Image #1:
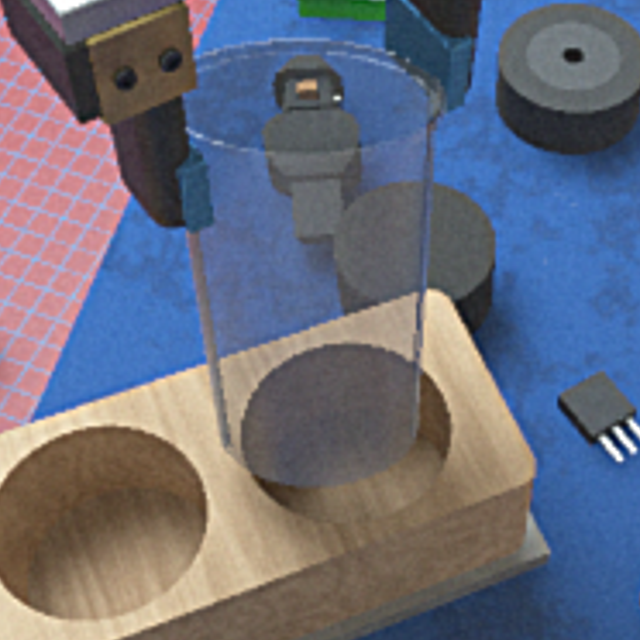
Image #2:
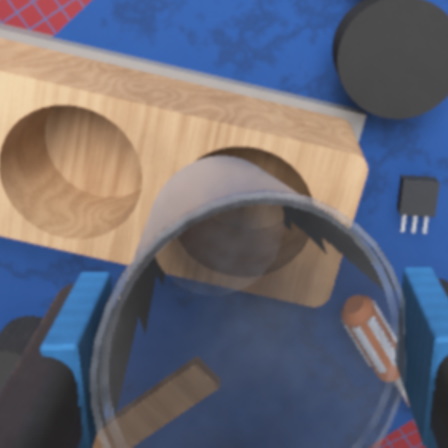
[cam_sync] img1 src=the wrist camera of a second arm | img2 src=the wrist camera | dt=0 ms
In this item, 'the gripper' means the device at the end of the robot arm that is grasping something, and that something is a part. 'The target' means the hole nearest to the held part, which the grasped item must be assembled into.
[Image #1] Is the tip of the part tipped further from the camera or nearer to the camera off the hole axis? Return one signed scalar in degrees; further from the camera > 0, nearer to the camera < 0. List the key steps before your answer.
Tip at (318, 423)
50 mm back along its center line: (309, 234)
If it were straight, that would be at (296, 292)
The difference has a component of 66.8 px further from the camera
At about 3.82 px/mm, that's 66.8 / 3.82 = 17.5 mm
Its tail end leans asin(17.5 / 50) = 20° that way, so its tip points nearer to the camera
Answer: -20

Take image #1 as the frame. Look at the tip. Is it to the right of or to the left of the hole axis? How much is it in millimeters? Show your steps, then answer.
Tip at (318, 423), hole at (346, 429)
Gap along the axis ≈ 9.0 mm
Pushed straight in, it lands at (321, 442)
Its miss has a component of 26.1 px to the left
Scale that way ≈ 4.01 px/mm
Offset = 26.1 / 4.01 = 6.5 mm
Answer: left, 6.5 mm

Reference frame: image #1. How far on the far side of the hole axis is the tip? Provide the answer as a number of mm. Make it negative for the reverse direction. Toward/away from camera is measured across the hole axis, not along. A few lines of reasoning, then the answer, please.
Image #1: tip at (318, 423), hole at (346, 429)
Image #2: tip at (219, 225), hole at (241, 213)
Let g be the gap along the axis, d the offset away from image #1's camera, and s the offset to the right in image #1
s ≈ -6.5 mm
In image #1 it looks 2.3 mm out along the axis: 0.53 g + 0.85 d + 0.02 s = 2.3
In image #2 it looks 5.2 mm out along the axis: 0.51 g - 0.82 d + 0.25 s = 5.2
Solving: g = 9.0 mm, d = -2.7 mm
Answer: -2.7
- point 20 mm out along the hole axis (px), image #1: (340, 385)
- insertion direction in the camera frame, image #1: [-0.02, 0.42, 0.91]
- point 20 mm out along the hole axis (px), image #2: (235, 246)
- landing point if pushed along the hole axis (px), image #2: (222, 212)
